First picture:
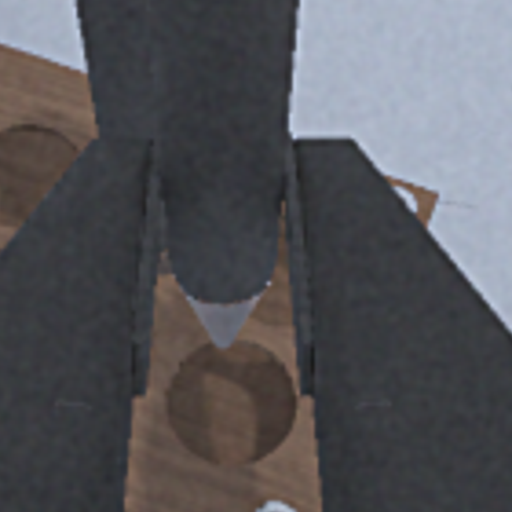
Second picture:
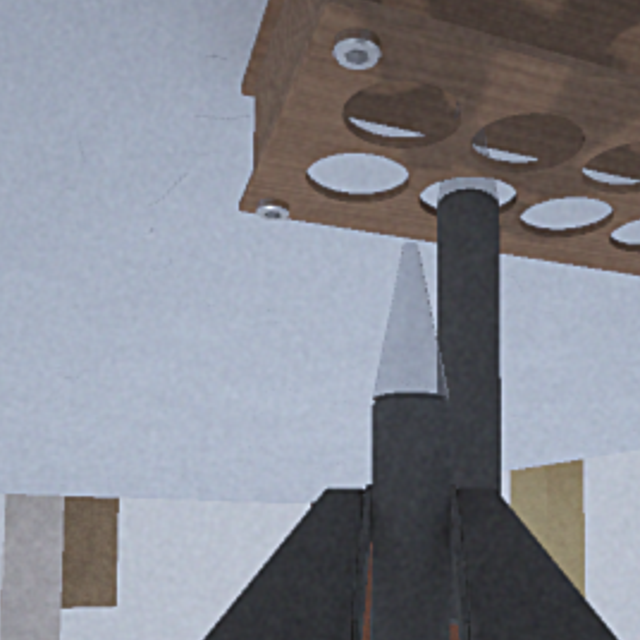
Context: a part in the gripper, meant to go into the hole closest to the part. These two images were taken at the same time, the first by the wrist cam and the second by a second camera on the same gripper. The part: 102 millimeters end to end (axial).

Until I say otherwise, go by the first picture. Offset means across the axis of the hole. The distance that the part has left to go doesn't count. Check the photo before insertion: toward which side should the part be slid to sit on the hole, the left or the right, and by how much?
The right, 1 mm
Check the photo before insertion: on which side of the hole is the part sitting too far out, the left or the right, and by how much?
The left, 1 mm
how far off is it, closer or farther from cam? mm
farther, 1 mm
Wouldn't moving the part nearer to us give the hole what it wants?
Yes
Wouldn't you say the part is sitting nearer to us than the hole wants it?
No
